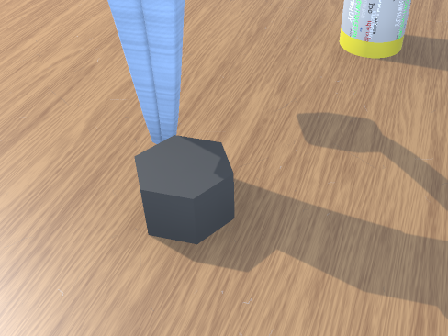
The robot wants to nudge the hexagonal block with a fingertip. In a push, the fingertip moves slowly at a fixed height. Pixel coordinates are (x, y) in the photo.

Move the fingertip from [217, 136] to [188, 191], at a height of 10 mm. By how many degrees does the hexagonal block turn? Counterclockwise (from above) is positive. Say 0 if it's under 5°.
0
